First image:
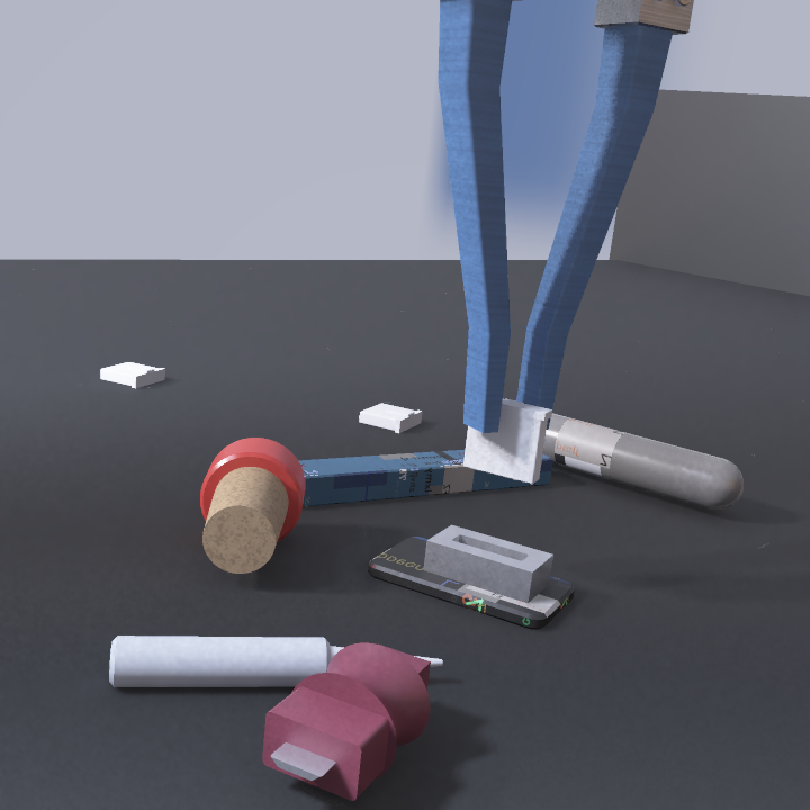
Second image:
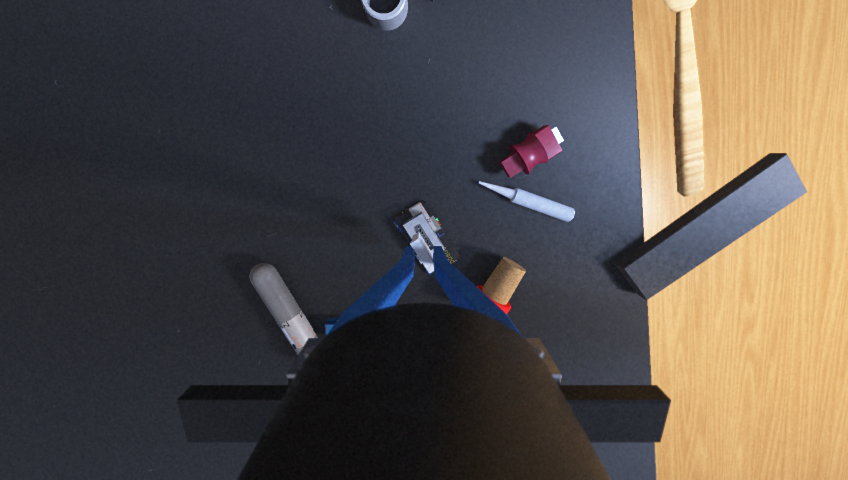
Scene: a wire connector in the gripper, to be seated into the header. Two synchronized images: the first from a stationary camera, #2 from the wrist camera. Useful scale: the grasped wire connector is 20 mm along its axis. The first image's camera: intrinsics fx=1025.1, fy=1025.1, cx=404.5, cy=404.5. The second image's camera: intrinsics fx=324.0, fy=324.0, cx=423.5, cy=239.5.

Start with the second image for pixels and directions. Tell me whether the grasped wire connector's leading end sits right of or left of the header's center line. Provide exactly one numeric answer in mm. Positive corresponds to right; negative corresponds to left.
-0.2
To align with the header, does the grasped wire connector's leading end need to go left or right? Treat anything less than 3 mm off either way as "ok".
ok
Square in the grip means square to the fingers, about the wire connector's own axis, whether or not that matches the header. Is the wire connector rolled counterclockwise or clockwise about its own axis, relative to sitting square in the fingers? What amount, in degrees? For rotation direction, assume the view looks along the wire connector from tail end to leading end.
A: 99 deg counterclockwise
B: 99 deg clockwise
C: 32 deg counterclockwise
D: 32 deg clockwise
C
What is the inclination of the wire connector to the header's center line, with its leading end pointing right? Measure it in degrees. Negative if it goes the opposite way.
0
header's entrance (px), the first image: (490, 547)
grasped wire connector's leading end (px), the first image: (500, 473)
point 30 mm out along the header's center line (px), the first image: (504, 443)
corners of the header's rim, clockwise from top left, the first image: (451, 540), (460, 534), (529, 555), (522, 561)
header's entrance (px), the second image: (424, 237)
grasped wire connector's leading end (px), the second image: (423, 246)
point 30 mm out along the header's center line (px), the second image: (424, 250)
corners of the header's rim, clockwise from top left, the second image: (412, 227), (419, 223), (435, 247), (428, 251)
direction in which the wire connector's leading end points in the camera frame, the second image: [0.00, -0.28, 0.96]
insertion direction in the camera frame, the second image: [0.00, -0.27, 0.96]
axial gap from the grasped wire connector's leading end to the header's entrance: 21.5 mm
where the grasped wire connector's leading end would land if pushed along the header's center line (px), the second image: (423, 237)
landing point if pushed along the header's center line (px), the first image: (490, 547)
